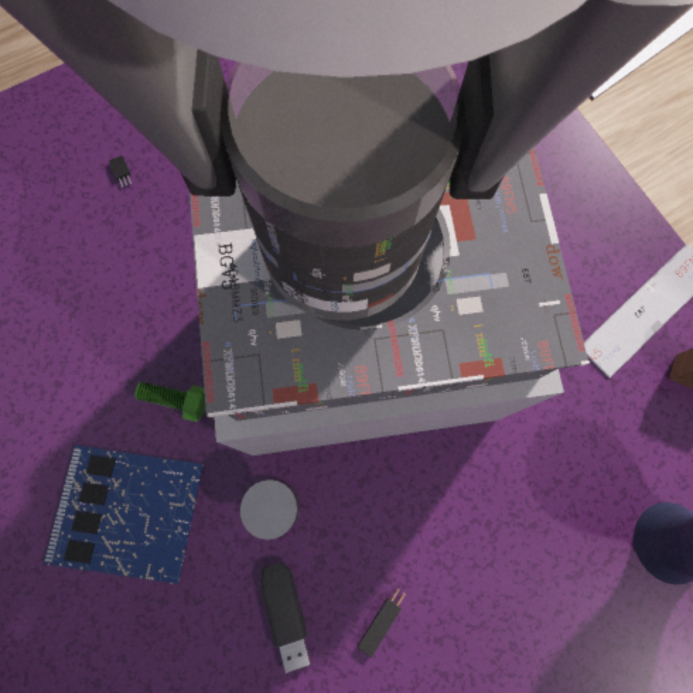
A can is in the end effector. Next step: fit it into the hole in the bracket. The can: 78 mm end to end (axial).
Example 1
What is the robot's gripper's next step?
Shift the can 0.006 m right and 0.005 m farther from the camera. Then slide it straight in.
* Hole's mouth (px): (362, 243)
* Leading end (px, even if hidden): (342, 246)
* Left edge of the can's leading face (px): (270, 241)
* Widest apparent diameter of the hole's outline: 166 px
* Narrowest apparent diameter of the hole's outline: 154 px
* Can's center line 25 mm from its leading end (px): (342, 213)
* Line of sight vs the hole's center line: 22°
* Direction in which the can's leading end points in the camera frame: [-0.02, 0.29, 0.96]
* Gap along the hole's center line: 0.008 m
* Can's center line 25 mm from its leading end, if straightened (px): (343, 213)
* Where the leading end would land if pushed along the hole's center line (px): (342, 255)
